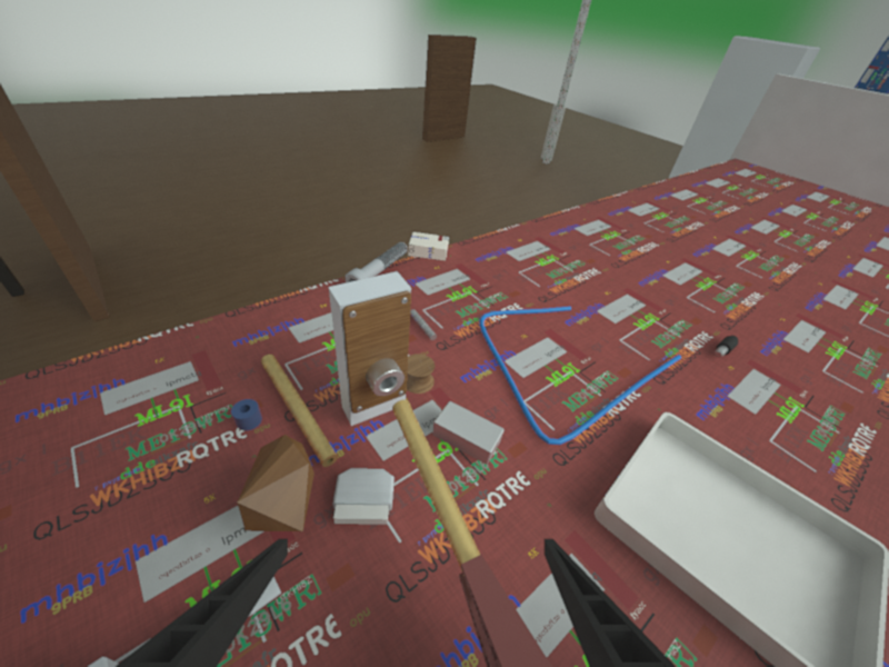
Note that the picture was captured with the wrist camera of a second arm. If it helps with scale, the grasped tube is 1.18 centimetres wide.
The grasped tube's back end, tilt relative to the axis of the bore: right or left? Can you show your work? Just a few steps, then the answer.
Tip at x=400, y=405
50 mm back along its center line: x=429, y=469
If it were straight, that would be at x=437, y=465
The difference has a component of 9.1 px left
At about 1.72 px/mm, that's 9.1 / 1.72 = 5.3 mm
Its back end leans asin(5.3 / 50) = 6° that way, so its tip points right
Final answer: left
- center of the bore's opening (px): x=389, y=383
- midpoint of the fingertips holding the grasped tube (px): x=469, y=565
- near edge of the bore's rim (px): x=386, y=379
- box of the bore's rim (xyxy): [380, 376, 397, 390]
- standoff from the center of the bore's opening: 20.9 mm
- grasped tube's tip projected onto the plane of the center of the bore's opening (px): x=387, y=384
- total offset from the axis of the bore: 1.2 mm
